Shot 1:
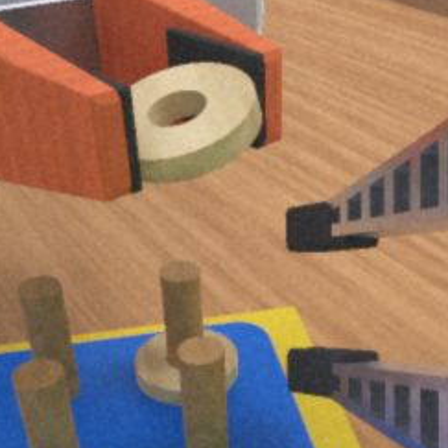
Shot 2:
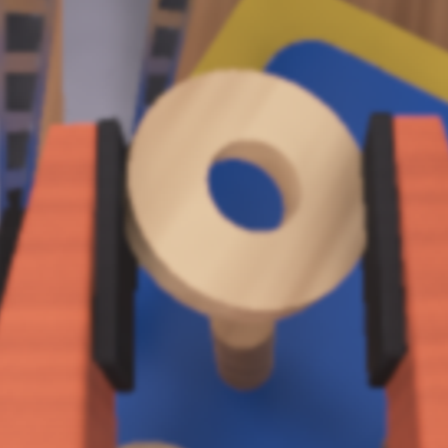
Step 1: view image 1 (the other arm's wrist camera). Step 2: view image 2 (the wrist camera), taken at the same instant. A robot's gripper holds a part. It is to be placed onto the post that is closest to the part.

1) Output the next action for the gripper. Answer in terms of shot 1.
Swing the part's back end 15° right and 13° away from the camera, pivoting on its bottom. Then push it straight on.
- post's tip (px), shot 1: (201, 350)
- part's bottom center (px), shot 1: (186, 133)
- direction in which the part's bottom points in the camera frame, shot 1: [0.18, 0.63, 0.75]
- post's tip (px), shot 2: (242, 316)
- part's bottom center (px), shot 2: (239, 202)
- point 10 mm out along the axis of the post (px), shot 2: (242, 296)
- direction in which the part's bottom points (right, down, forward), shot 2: [-0.31, 0.30, 0.90]
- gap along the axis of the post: 45.6 mm
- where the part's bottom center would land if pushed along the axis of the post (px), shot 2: (243, 316)
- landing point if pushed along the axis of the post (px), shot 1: (200, 350)
